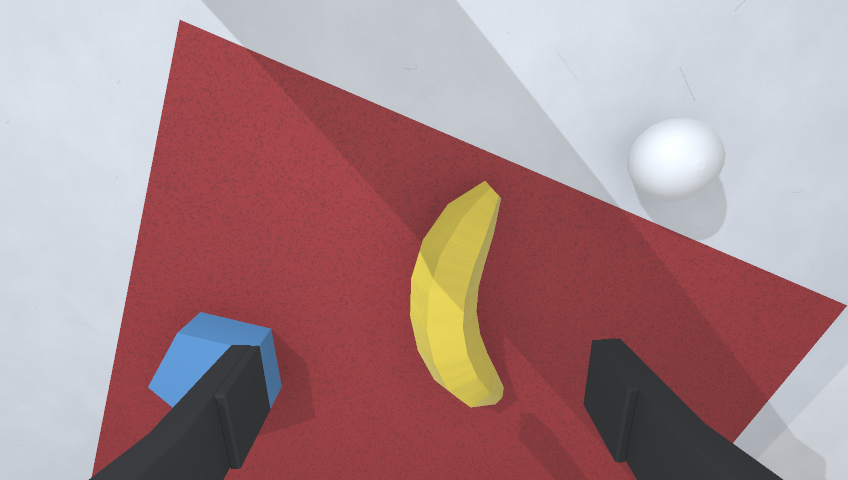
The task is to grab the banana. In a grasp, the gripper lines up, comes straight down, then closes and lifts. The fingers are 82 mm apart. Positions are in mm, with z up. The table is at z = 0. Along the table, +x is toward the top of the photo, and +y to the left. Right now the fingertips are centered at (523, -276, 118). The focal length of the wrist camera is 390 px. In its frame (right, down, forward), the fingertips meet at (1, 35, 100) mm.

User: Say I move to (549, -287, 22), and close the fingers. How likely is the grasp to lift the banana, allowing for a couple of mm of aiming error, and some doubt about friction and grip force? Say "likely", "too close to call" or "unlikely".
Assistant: unlikely
